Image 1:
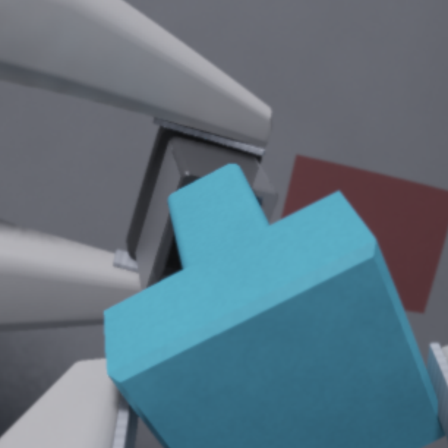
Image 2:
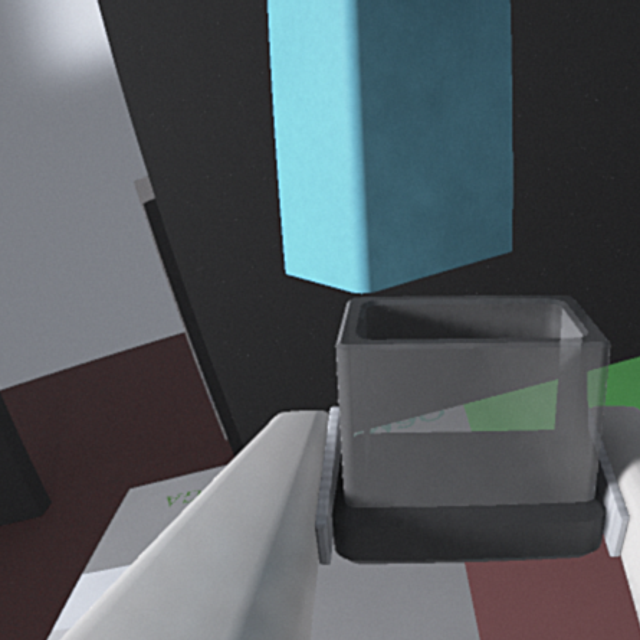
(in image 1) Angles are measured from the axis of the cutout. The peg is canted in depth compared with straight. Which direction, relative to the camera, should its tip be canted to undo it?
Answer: Toward the camera
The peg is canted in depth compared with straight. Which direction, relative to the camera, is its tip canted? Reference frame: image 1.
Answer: Away from the camera
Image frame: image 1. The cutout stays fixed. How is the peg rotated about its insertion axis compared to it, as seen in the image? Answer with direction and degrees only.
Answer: counterclockwise 44 degrees
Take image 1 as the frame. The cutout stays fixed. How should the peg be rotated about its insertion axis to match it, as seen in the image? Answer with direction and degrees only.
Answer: clockwise 44 degrees
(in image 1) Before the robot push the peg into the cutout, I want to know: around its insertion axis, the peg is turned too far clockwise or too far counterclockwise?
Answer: Too far counterclockwise
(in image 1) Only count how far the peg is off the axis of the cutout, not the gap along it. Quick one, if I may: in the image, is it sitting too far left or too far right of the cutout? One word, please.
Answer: right
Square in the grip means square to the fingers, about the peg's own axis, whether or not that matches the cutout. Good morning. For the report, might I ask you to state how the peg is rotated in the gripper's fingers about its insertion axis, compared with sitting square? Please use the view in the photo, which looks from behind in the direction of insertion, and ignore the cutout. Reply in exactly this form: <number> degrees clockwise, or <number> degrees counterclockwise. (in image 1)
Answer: 24 degrees counterclockwise
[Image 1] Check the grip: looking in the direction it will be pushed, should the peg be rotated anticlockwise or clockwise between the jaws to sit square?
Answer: It should be rotated clockwise between the jaws.
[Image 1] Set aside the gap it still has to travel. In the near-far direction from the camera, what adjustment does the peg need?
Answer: Move it farther from the camera.
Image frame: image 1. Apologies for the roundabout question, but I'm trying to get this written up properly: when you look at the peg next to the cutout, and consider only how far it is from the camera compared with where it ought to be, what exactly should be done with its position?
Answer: Move it farther from the camera
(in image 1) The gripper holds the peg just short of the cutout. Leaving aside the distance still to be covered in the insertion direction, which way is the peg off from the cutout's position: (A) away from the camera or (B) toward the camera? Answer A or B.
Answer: B
